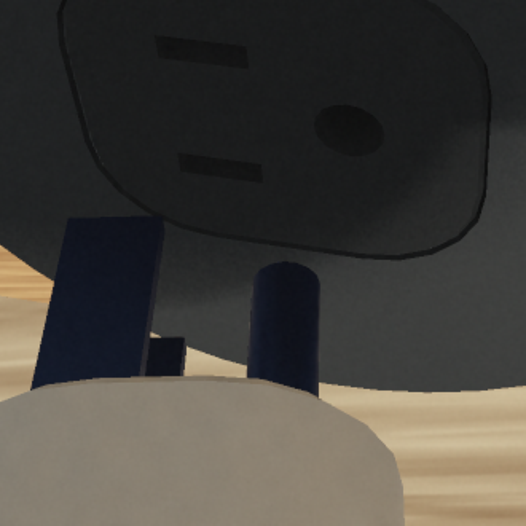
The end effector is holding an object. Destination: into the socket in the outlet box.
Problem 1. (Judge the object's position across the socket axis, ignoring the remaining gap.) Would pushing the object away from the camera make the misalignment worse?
Yes
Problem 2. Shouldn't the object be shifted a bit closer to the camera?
Yes
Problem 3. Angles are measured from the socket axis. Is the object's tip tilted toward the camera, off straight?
No.
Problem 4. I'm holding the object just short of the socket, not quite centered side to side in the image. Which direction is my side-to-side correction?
Rightward.
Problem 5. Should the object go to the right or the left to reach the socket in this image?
The right
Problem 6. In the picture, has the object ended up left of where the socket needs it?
Yes
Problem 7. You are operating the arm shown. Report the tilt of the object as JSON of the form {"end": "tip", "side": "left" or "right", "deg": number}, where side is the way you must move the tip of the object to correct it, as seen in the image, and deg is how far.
{"end": "tip", "side": "right", "deg": 10.9}
